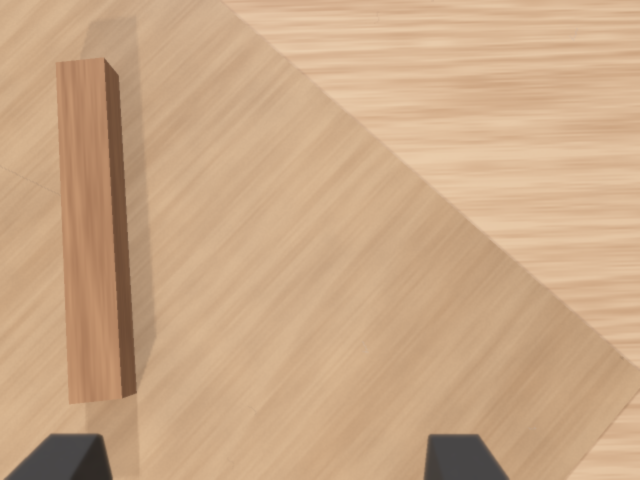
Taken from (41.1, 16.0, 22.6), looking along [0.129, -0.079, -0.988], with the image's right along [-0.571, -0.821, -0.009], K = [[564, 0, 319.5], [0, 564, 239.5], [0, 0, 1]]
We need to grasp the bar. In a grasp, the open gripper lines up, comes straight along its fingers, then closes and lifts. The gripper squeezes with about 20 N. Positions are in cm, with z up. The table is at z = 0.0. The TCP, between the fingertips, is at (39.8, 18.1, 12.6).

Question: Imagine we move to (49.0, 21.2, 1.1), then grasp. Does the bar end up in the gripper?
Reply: Yes.

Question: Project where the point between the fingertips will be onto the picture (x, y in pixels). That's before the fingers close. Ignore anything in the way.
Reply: (98, 232)

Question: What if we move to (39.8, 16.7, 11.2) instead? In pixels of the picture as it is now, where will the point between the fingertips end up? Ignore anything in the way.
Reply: (333, 398)

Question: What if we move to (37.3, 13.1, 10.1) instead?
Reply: (535, 394)
